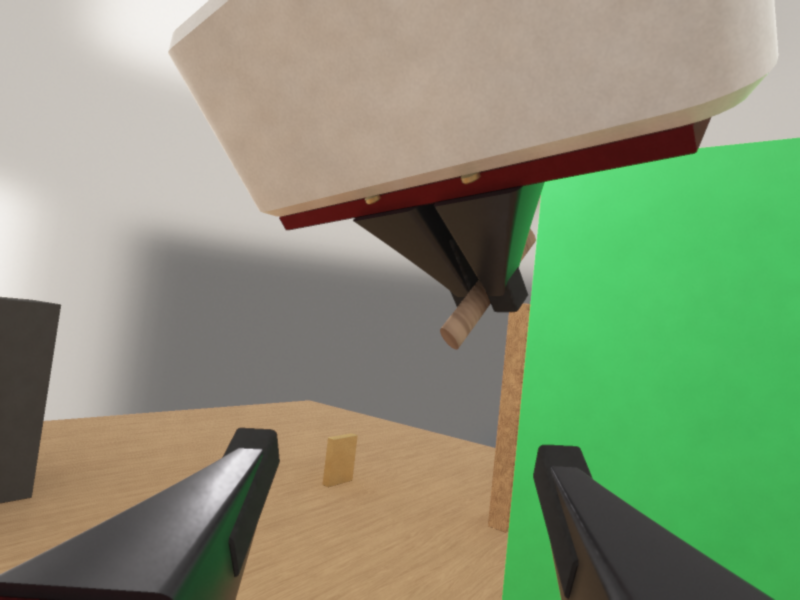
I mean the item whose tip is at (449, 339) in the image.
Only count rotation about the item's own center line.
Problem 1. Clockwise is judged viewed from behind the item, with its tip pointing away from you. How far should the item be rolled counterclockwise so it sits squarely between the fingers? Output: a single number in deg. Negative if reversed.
16
